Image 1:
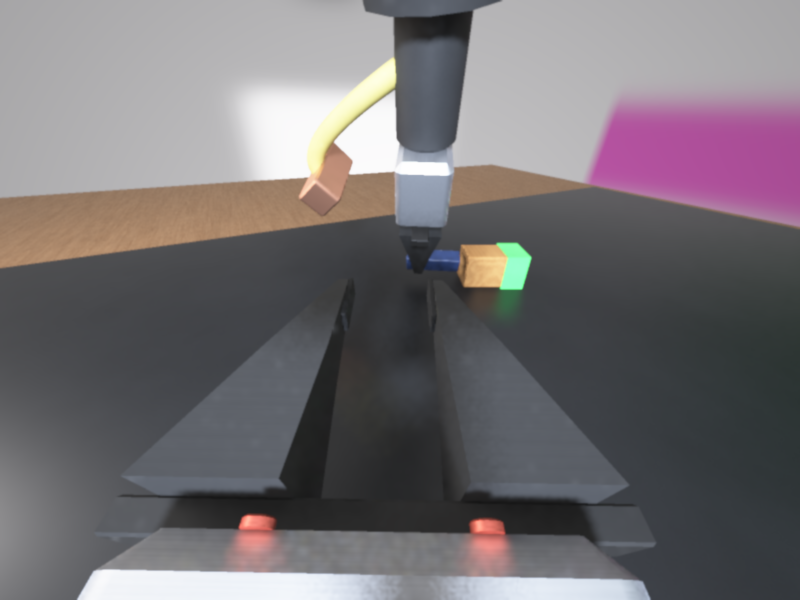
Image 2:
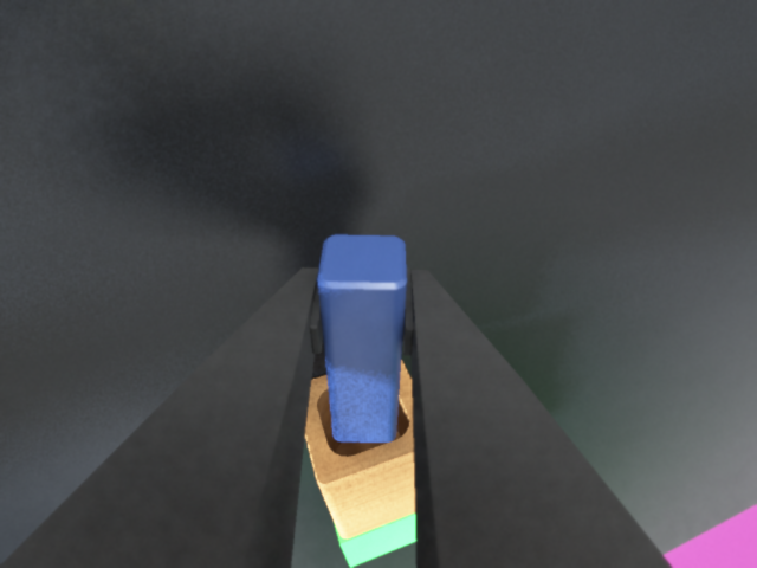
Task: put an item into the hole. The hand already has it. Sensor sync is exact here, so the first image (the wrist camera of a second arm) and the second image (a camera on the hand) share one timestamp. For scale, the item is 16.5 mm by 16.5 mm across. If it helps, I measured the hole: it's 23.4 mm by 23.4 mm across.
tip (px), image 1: [458, 261]
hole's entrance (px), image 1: [462, 265]
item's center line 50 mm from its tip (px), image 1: [410, 259]
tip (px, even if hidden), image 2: [365, 416]
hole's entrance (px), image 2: [362, 412]
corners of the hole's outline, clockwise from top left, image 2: [312, 393], [387, 368], [416, 432], [333, 462]
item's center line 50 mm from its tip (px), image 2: [363, 270]
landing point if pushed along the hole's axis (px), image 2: [367, 425]
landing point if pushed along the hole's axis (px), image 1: [463, 261]
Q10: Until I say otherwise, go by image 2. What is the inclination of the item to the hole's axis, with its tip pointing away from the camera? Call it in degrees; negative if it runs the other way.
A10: -1
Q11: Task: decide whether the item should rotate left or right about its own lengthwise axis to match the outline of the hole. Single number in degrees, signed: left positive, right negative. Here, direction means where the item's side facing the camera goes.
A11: -20
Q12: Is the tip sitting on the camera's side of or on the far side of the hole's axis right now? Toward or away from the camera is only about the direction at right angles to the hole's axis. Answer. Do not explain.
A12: camera's side
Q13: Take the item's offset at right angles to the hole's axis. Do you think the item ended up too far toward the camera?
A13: Yes
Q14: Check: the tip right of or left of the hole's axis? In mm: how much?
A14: right, 0.6 mm
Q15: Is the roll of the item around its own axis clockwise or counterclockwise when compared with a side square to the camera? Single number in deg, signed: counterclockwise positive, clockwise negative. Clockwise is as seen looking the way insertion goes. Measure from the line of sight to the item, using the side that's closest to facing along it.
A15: -3
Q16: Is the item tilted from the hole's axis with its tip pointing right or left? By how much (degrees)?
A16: left, 7°
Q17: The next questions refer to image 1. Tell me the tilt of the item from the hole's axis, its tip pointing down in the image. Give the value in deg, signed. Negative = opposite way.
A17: 3
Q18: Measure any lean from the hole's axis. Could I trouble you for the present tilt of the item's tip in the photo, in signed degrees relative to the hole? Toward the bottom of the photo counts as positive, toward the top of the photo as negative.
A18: +3°
